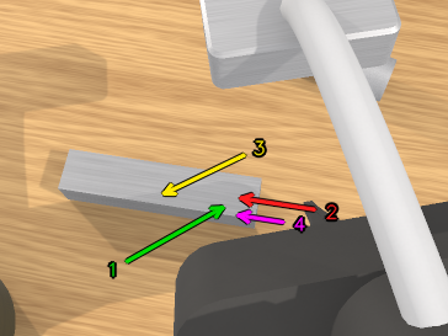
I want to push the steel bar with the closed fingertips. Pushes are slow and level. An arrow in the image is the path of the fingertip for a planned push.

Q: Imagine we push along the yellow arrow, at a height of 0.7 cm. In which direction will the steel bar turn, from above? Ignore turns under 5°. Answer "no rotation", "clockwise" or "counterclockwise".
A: clockwise
